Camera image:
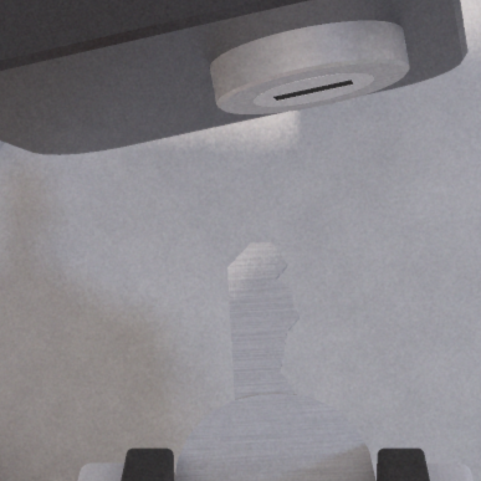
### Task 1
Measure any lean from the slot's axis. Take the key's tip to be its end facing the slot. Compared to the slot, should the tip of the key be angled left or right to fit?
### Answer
Left.
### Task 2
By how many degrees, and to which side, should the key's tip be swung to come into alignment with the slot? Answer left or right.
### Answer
7 degrees, left
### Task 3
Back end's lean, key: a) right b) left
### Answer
b
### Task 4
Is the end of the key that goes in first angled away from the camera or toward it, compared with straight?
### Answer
away
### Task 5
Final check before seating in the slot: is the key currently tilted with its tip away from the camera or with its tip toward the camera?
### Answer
It is tilted with its tip 6° away from the camera.
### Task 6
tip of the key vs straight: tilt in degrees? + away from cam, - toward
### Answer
+6°
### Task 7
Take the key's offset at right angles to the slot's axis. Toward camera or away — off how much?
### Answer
9.5 mm away from the camera.
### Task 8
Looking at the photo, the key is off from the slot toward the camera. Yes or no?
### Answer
No
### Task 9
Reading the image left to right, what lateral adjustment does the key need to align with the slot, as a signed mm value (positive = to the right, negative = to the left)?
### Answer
+9.9 mm
